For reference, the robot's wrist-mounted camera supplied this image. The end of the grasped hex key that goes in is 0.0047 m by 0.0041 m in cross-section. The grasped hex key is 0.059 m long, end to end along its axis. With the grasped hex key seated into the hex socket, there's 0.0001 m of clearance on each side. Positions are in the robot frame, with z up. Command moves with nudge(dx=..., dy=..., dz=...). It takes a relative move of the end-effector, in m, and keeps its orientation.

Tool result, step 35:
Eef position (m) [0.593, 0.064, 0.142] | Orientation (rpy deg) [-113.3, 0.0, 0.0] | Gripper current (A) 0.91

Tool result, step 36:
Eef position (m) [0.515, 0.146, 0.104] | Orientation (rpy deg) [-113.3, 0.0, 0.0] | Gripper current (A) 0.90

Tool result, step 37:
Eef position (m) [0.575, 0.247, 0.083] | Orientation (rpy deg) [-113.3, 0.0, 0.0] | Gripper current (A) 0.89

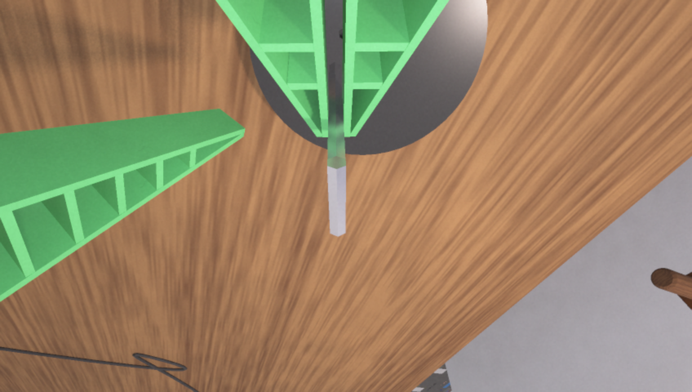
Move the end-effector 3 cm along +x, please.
nudge(dx=0.030, dy=0.000, dz=0.000)
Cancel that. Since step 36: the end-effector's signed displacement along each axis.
[0.060, 0.101, -0.021]
